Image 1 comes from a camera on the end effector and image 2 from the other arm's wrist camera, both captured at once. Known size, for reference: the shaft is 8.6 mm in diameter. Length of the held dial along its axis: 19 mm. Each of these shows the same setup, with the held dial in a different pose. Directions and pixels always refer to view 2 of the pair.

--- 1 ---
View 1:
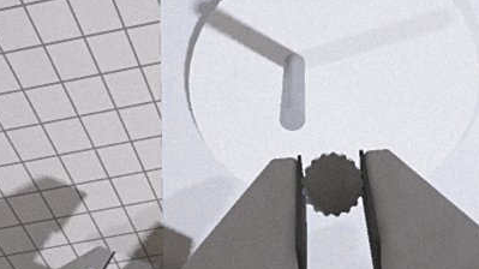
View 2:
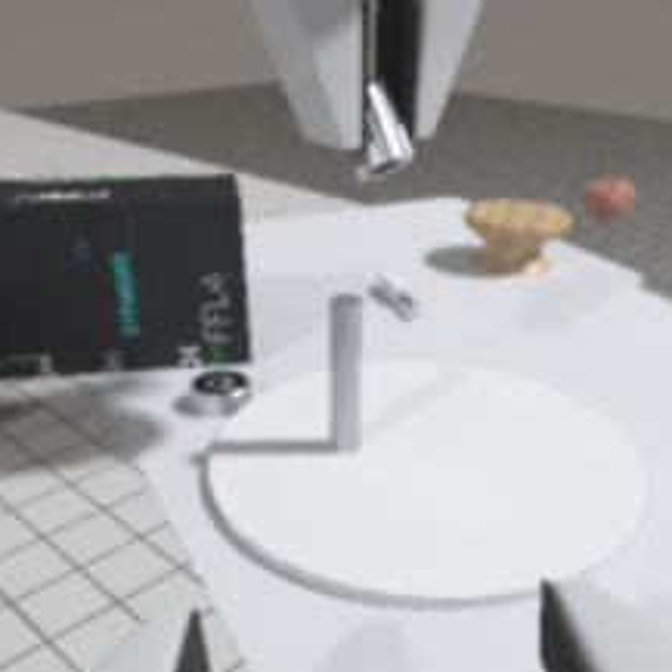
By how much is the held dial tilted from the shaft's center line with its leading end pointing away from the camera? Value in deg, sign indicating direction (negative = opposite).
-27.0
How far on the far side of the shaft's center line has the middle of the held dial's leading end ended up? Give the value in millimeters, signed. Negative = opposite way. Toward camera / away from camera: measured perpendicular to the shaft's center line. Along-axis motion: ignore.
7
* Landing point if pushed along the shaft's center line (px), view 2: [380, 291]
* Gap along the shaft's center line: 32 mm

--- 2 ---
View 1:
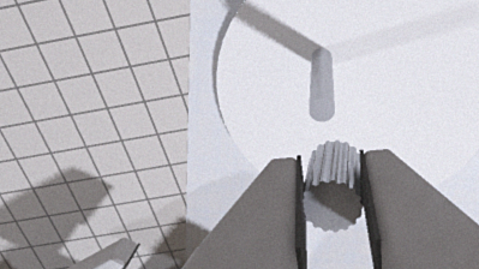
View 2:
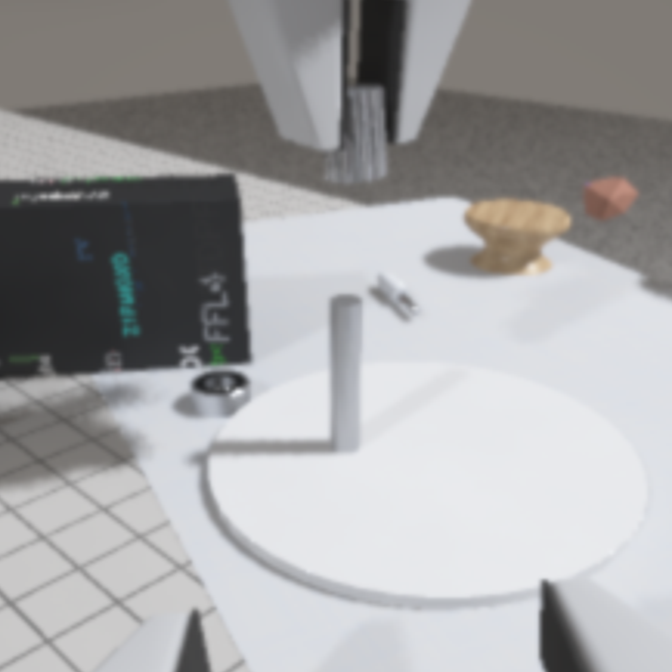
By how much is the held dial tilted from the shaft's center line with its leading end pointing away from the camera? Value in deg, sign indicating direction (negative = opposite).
-0.4
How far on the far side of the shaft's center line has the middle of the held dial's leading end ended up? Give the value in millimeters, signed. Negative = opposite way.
3
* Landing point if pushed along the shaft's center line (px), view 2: [356, 296]
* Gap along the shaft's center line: 30 mm

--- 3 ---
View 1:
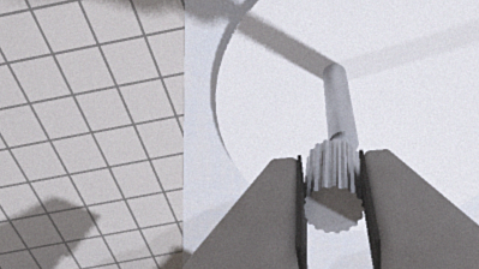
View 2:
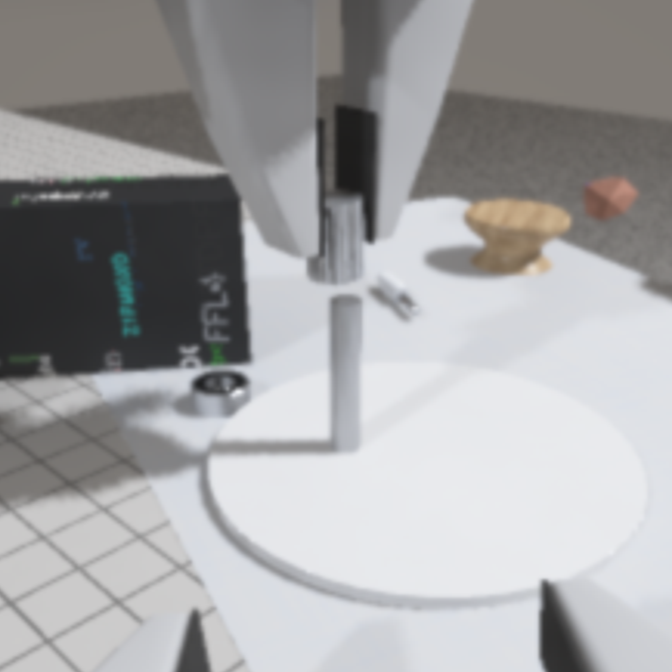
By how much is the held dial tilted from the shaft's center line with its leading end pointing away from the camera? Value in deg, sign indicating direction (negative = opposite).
2.2
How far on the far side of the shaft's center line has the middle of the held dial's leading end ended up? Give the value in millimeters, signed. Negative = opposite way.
-2
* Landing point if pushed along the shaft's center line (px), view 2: [336, 302]
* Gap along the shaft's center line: 8 mm

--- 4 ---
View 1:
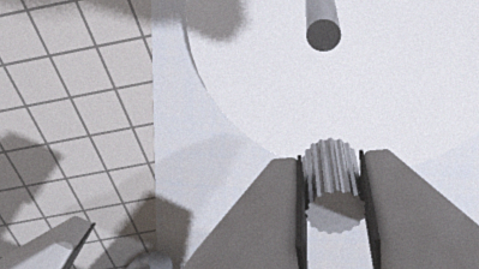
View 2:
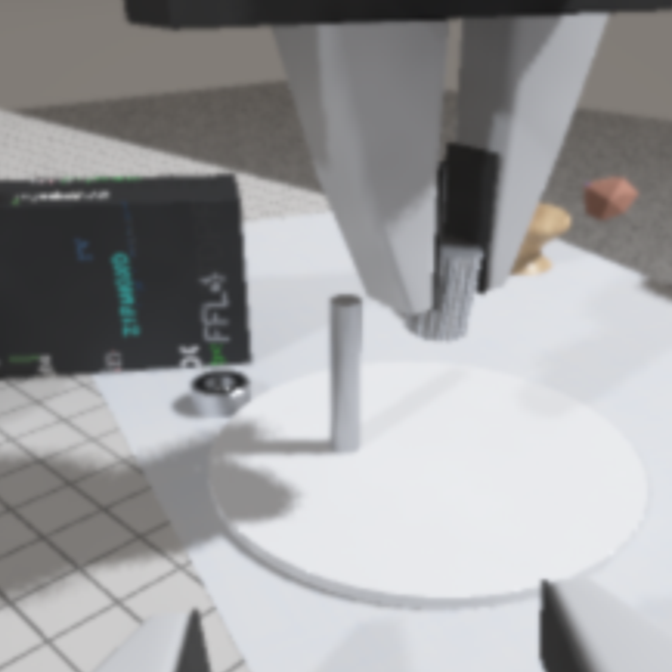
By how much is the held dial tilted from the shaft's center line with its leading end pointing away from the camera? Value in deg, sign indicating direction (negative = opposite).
2.6
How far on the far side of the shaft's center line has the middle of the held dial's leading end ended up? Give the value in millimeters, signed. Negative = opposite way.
-26
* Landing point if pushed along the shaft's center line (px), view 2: [434, 343]
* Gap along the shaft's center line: 4 mm

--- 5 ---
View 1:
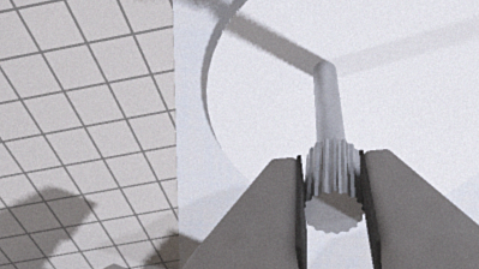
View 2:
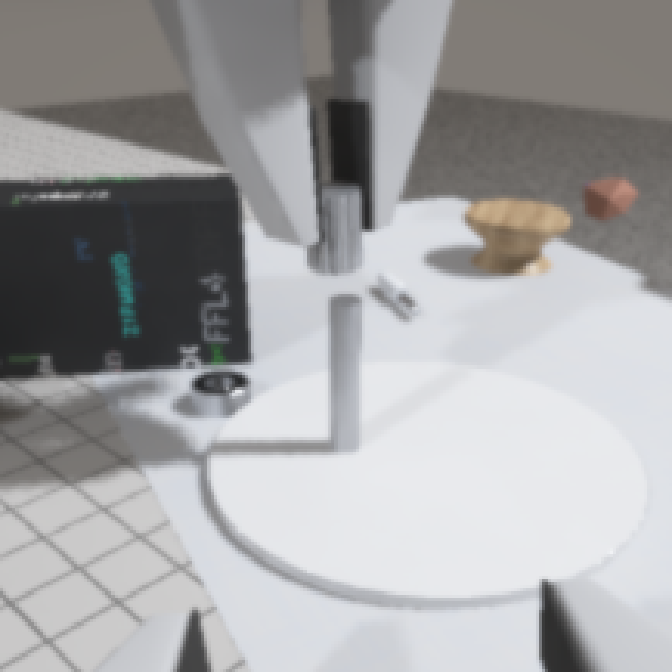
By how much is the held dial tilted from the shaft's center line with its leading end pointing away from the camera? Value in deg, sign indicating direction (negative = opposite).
2.5
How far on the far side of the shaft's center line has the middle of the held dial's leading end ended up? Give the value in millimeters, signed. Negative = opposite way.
4
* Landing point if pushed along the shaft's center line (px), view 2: [335, 294]
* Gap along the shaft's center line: 8 mm

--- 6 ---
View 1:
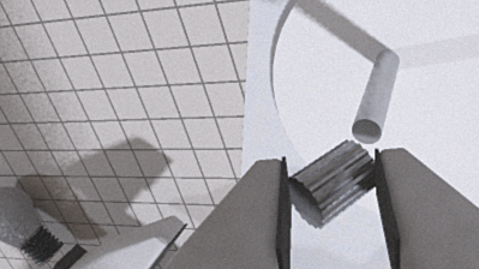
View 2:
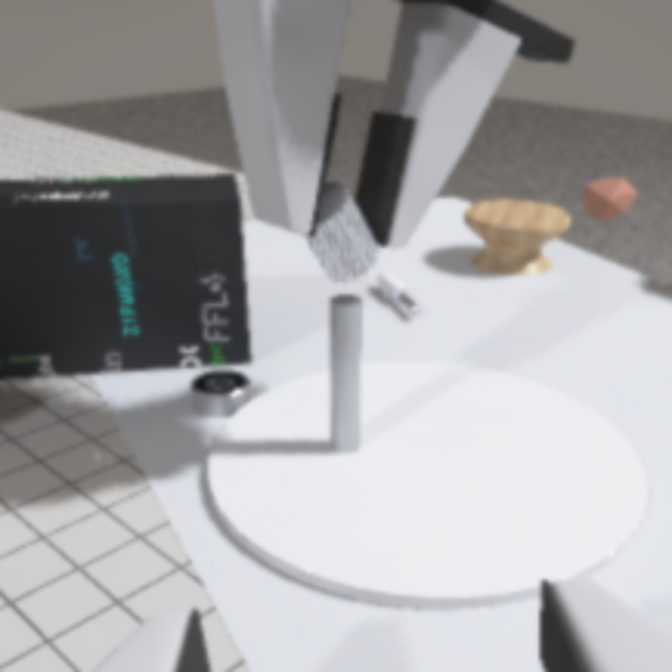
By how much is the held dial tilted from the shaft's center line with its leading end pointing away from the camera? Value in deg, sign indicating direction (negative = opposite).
25.7
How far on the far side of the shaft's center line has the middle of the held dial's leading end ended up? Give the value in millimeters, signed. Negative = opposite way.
-2
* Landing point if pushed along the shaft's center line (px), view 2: [351, 302]
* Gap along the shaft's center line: 11 mm
